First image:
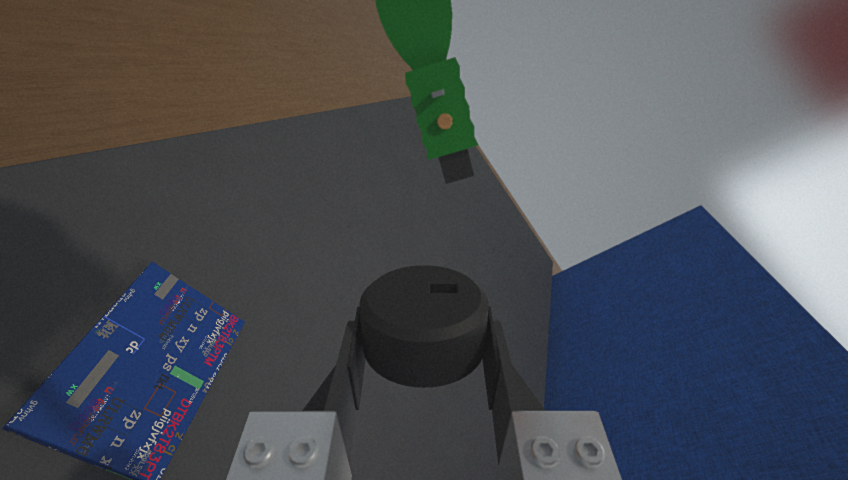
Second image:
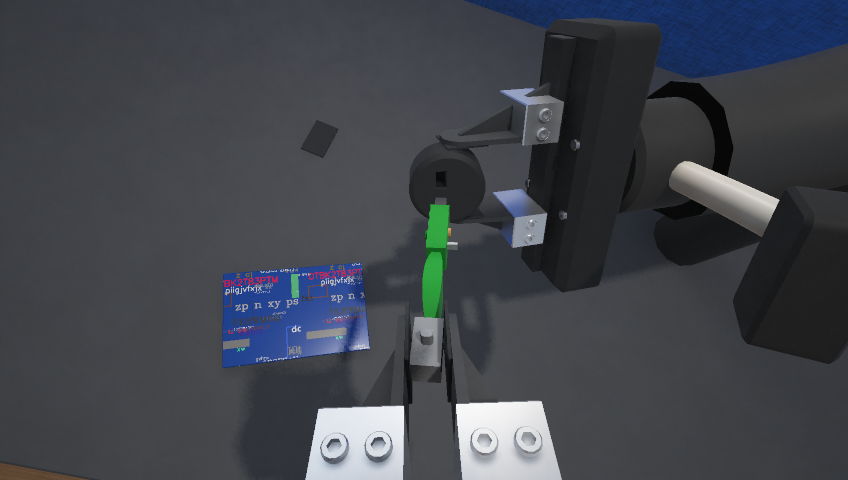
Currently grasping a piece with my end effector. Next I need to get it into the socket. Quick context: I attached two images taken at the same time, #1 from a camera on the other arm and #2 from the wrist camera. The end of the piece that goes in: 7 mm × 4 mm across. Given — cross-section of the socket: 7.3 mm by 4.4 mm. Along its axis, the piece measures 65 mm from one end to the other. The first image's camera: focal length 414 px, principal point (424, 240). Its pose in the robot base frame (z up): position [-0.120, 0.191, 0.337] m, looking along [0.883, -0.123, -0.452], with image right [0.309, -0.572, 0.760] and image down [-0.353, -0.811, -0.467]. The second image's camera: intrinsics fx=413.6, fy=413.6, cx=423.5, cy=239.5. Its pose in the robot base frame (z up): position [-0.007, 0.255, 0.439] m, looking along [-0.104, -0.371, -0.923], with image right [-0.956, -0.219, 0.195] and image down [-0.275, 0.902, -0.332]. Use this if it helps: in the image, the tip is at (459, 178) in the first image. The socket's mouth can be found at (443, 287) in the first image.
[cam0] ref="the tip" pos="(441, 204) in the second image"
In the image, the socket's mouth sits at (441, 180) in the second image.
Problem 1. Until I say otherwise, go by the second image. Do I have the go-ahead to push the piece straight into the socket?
Not yet. Swing the piece's back end 8° right and 15° toward the camera, pivoting on its tip. Shift the piece 0.12 cm right and 0.34 cm away from the camera. Then slide it straight in.
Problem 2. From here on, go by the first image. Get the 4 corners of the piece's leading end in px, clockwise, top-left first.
(445, 180), (472, 172), (474, 176), (445, 184)
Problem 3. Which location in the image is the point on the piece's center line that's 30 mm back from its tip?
(424, 46)
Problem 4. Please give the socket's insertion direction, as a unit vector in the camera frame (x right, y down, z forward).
[0.00, 0.90, 0.44]
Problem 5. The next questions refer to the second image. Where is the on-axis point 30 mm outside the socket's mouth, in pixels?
(445, 212)
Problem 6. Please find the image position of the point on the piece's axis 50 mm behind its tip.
(430, 324)
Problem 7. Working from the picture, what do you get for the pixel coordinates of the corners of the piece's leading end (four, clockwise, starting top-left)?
(435, 197), (446, 197), (446, 211), (435, 211)
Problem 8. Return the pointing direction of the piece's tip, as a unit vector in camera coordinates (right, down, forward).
[0.09, -0.74, 0.67]
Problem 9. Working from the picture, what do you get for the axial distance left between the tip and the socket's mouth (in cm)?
2.99 cm
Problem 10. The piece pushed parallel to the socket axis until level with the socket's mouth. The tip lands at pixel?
(437, 173)
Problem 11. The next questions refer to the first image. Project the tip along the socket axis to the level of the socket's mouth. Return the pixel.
(455, 284)
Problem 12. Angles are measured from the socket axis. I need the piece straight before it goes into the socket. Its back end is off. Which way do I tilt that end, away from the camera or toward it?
Toward the camera.
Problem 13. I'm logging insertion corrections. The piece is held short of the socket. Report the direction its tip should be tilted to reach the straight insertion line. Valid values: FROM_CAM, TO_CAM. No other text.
FROM_CAM
